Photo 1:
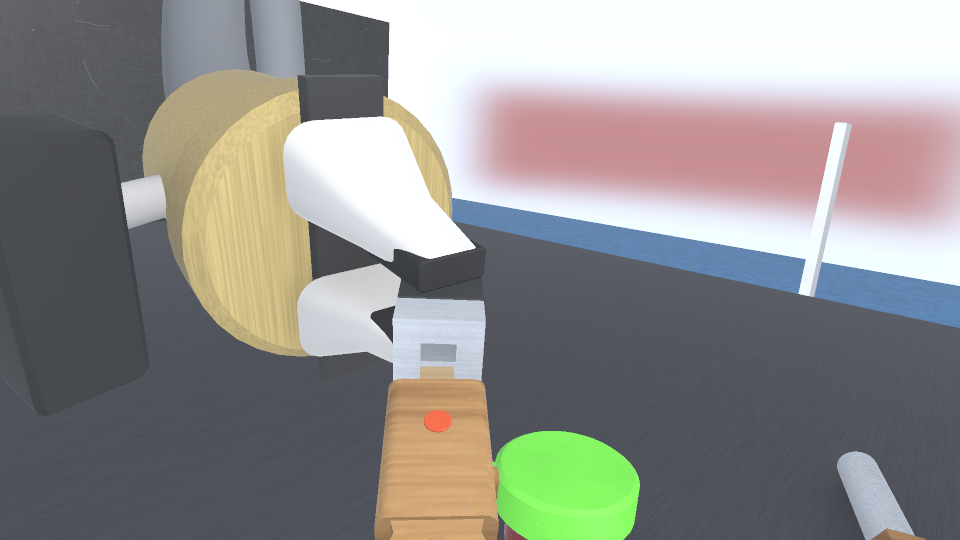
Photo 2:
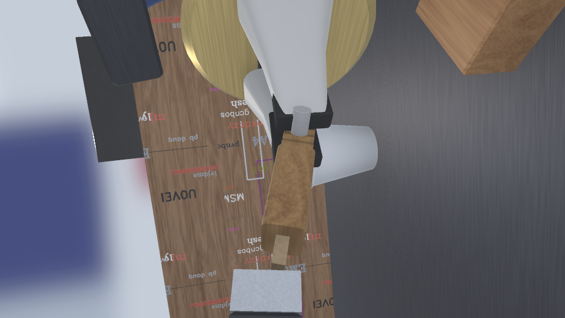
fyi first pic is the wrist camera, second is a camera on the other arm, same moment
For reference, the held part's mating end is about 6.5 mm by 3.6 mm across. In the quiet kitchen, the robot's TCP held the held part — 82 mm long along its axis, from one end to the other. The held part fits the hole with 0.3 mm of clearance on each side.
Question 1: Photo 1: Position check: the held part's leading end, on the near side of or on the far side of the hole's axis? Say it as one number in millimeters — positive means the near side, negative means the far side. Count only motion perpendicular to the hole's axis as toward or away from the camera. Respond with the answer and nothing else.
-2.6

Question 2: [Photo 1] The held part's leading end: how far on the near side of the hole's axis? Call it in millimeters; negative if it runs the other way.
-2.6

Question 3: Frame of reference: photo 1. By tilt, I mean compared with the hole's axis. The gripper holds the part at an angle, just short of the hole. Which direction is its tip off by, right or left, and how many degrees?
Left, 2 degrees

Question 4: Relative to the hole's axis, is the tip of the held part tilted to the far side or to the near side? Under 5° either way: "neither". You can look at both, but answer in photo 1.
Near side

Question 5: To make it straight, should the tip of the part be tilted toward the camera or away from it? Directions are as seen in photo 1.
The tip should be tilted 8° away from the camera.

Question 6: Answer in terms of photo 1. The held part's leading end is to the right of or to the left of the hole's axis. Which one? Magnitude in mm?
Left, 0.1 mm
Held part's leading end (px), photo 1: [436, 373]
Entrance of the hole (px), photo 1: [438, 352]
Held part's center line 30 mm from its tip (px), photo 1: [436, 512]
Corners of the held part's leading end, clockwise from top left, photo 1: [420, 366], [453, 366], [453, 379], [419, 379]
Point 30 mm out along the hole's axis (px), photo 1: [431, 464]
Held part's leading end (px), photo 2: [277, 268]
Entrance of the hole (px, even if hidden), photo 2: [267, 281]
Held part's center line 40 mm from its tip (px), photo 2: [296, 149]
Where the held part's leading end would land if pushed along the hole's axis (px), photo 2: [277, 281]
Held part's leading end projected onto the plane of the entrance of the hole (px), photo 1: [437, 363]
